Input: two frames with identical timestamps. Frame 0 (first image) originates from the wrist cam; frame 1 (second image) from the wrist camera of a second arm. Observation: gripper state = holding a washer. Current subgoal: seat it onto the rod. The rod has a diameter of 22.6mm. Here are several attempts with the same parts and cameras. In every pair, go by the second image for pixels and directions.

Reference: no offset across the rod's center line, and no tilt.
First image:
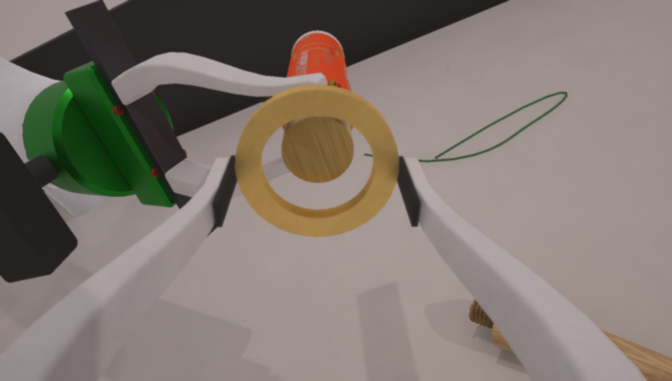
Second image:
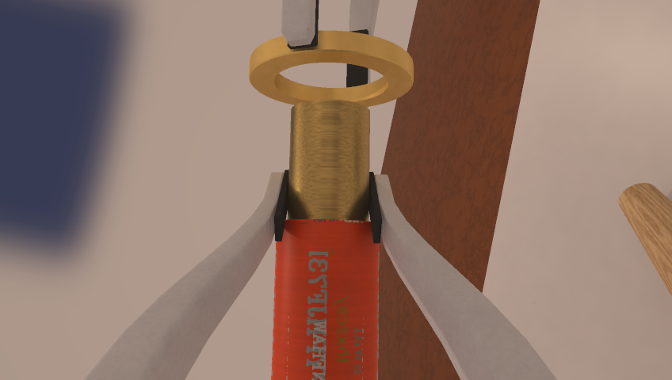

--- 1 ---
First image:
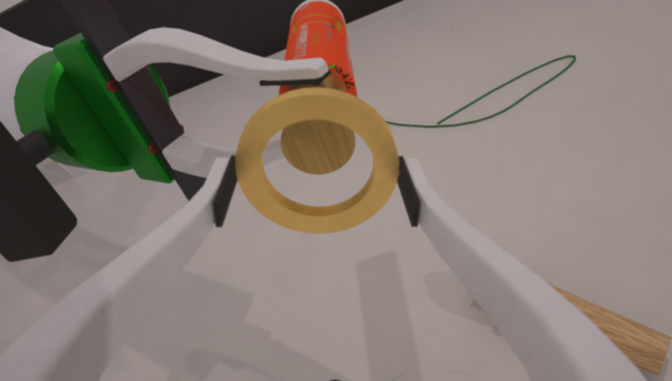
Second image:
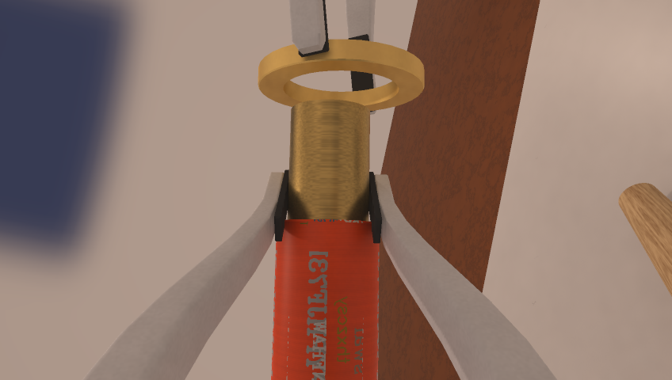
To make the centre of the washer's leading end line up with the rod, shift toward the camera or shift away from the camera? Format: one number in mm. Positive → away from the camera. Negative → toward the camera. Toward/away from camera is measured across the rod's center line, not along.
1
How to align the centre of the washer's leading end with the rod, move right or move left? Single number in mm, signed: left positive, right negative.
3
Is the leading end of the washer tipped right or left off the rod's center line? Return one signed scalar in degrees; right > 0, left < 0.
0.5
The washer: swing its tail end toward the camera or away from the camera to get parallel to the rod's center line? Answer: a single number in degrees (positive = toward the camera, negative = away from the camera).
-1.5
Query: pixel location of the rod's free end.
(330, 112)
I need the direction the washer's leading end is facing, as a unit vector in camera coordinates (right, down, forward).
[-0.01, 1.00, -0.10]
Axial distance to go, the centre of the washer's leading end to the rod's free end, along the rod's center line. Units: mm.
6 mm
